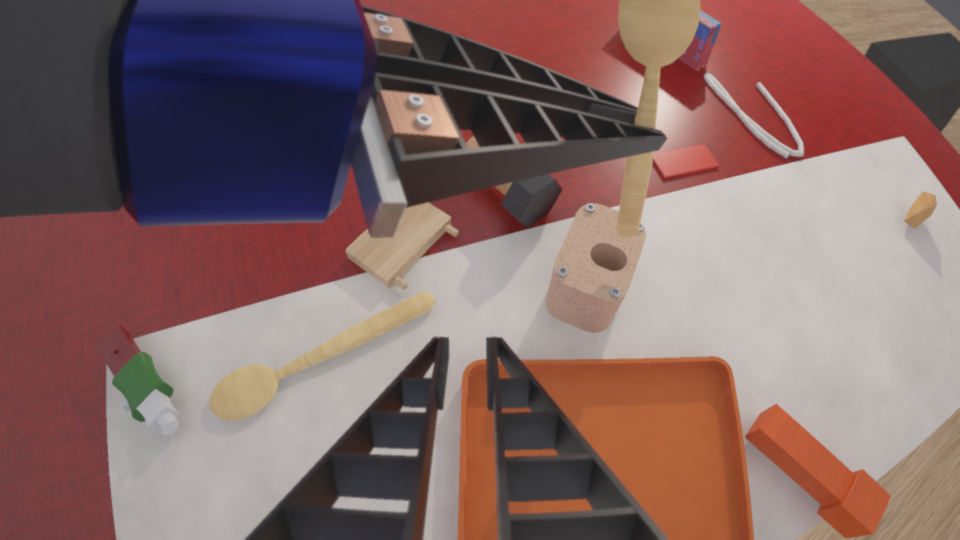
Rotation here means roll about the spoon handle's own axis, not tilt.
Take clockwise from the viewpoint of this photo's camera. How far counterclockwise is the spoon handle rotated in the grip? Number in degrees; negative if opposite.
-24
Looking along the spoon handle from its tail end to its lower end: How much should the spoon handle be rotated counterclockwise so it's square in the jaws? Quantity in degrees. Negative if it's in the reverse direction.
24
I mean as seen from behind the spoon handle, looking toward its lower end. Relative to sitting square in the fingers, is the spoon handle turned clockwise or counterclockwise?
Clockwise
